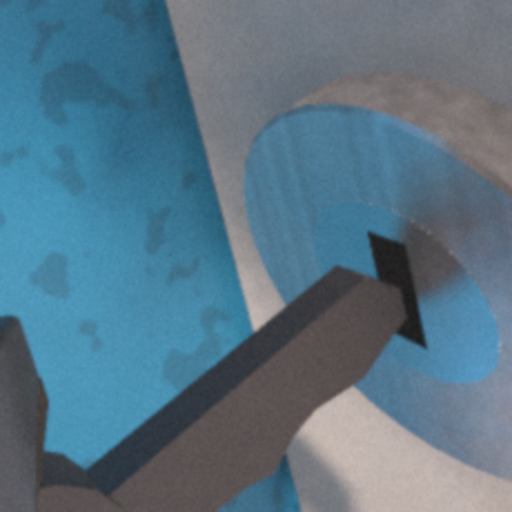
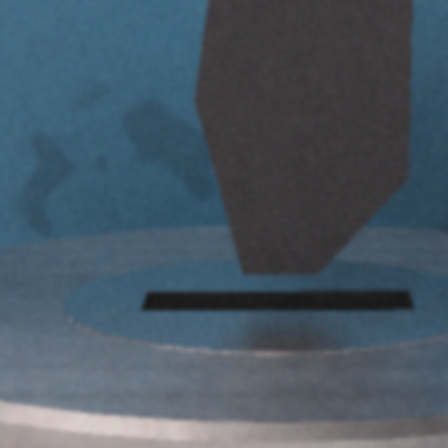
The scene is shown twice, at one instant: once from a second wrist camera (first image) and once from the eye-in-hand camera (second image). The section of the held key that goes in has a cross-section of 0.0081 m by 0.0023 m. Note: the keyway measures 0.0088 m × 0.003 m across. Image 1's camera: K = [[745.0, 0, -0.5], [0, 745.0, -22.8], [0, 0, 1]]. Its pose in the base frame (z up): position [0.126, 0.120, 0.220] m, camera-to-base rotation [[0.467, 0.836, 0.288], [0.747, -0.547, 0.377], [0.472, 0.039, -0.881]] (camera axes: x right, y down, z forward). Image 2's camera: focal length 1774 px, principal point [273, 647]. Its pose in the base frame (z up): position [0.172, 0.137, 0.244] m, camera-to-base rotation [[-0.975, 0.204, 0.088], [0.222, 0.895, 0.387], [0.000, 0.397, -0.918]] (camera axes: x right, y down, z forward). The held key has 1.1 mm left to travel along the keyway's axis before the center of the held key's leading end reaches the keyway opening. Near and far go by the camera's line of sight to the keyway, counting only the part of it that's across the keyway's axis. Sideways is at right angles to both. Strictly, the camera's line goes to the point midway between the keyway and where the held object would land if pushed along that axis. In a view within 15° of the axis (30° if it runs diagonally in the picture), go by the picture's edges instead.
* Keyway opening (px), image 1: [397, 289]
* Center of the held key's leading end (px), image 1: [388, 296]
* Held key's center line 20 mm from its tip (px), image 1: [189, 473]
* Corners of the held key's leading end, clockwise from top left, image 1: [370, 276], [400, 288], [406, 317], [377, 304]
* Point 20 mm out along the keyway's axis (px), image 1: [202, 461]
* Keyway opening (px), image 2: [277, 301]
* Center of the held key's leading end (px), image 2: [280, 267]
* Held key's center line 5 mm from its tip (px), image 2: [279, 108]
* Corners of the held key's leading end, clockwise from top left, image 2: [243, 261], [316, 260], [318, 274], [242, 275]
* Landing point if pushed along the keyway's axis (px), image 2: [280, 302]
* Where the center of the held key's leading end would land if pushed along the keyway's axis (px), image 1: [397, 288]
